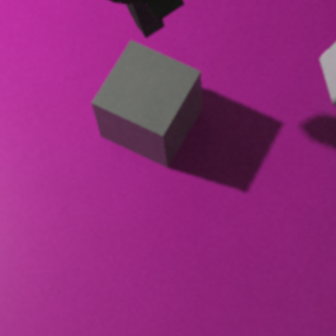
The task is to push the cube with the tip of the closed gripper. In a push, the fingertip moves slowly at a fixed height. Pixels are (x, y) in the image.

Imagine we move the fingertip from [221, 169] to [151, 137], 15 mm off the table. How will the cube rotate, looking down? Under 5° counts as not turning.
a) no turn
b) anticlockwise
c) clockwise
c
